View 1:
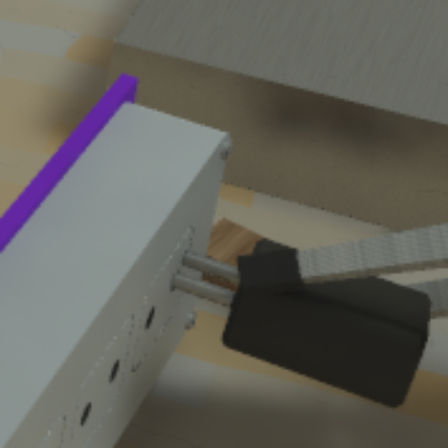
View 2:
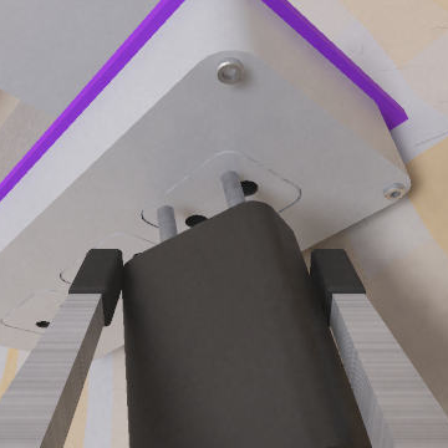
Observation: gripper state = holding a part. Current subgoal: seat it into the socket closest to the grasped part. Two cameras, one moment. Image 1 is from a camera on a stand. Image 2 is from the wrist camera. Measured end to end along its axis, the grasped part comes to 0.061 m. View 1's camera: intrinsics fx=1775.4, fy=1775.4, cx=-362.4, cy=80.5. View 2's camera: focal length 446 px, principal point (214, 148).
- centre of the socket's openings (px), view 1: (162, 299)
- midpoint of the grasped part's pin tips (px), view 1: (177, 267)
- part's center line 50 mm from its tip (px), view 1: (372, 336)
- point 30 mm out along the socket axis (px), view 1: (275, 340)
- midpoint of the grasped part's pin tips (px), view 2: (196, 193)
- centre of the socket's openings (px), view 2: (220, 205)
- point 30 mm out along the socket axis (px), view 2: (228, 317)
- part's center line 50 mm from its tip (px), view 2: (242, 416)
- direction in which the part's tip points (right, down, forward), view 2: [-0.19, -0.70, 0.69]
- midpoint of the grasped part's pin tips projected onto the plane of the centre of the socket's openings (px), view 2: (196, 187)
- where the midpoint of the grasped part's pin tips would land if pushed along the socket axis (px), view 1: (171, 265)

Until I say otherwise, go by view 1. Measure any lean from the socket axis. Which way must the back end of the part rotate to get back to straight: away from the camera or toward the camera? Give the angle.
Toward the camera, 8°

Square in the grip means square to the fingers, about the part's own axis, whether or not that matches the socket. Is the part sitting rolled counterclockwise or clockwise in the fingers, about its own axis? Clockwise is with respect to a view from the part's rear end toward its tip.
counterclockwise

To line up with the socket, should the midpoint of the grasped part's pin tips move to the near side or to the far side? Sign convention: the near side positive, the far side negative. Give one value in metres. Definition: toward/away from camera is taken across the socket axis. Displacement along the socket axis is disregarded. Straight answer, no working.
-0.0046

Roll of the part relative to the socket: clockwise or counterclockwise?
clockwise

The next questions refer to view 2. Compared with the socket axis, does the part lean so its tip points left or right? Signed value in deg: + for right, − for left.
-8

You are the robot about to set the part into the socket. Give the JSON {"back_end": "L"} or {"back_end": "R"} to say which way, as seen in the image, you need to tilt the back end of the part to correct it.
{"back_end": "L"}

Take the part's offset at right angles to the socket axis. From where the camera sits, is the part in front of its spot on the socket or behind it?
in front

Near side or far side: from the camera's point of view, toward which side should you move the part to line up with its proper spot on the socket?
Far side
